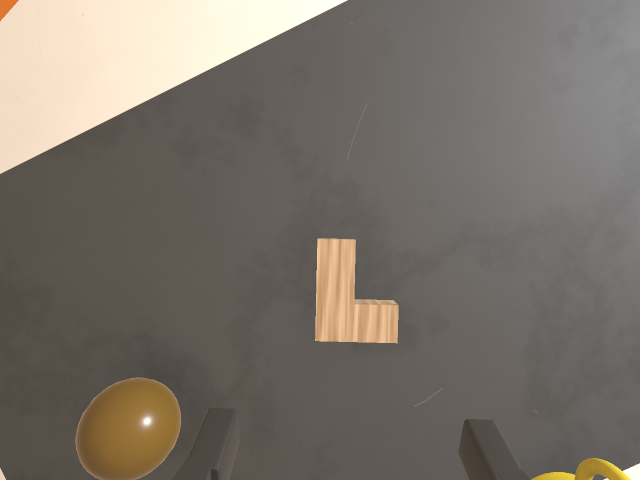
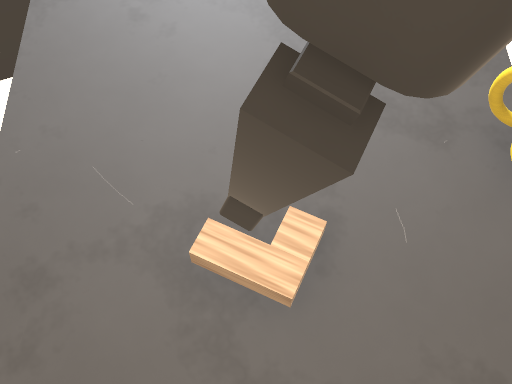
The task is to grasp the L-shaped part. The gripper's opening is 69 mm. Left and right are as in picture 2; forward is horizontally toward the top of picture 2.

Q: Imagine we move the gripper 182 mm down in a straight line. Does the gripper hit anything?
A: Yes.
